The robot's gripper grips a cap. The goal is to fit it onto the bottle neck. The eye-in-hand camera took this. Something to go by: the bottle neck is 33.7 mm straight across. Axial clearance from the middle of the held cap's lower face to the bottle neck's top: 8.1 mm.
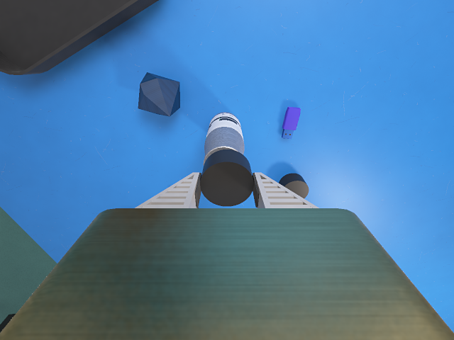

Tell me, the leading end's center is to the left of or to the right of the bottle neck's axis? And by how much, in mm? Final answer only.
right, 3 mm
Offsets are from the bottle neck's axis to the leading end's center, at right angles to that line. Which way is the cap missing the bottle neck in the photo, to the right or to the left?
It's missing it to the right.
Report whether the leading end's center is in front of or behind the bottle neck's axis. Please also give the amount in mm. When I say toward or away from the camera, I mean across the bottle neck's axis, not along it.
0 mm
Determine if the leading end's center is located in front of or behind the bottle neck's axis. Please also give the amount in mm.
0 mm
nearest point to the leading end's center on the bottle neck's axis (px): (223, 170)
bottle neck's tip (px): (223, 165)
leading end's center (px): (226, 171)
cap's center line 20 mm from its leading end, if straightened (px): (226, 185)
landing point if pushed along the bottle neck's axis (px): (226, 166)
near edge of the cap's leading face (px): (227, 149)
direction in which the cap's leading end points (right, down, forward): [0.00, -0.49, 0.87]
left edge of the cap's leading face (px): (203, 170)
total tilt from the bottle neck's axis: 0 deg
